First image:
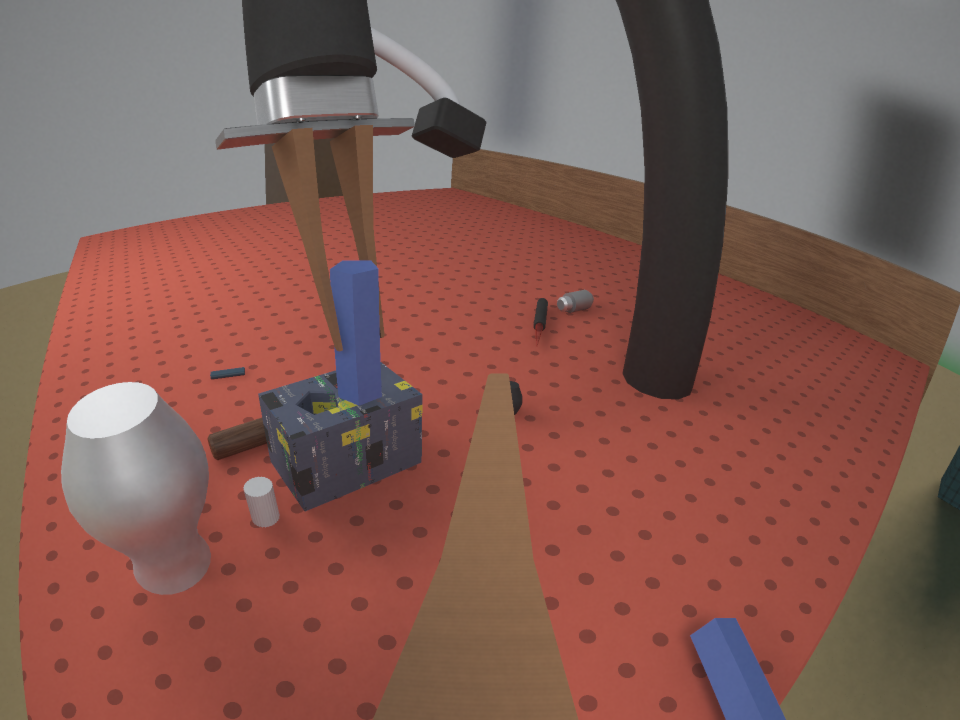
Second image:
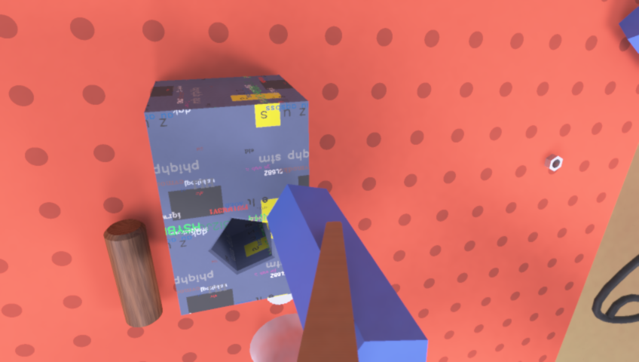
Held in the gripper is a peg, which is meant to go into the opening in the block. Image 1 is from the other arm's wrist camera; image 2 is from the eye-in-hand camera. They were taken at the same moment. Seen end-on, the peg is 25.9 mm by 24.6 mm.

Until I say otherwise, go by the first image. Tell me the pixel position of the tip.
[360, 393]

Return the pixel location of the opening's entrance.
[318, 401]

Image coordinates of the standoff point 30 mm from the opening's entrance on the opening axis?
[314, 358]

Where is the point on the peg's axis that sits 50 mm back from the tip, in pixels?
[356, 315]

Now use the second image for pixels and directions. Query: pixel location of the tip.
[300, 211]

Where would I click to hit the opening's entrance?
[245, 244]

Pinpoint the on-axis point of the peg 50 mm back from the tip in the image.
[341, 295]

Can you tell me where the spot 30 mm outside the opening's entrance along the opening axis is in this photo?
[255, 290]

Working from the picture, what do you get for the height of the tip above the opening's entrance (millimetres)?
11 mm

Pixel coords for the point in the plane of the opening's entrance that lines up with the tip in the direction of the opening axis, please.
[294, 199]

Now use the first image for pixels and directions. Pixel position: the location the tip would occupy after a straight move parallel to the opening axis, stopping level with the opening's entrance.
[361, 408]

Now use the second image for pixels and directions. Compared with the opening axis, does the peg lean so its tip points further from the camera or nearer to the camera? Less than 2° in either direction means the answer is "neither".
neither

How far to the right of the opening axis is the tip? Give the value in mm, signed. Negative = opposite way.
26

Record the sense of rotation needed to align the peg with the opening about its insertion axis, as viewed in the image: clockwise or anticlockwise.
clockwise

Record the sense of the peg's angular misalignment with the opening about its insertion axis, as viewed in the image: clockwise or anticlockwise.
anticlockwise

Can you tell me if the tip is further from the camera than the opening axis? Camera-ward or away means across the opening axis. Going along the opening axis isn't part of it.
no

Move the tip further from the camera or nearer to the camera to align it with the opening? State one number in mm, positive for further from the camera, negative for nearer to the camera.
13
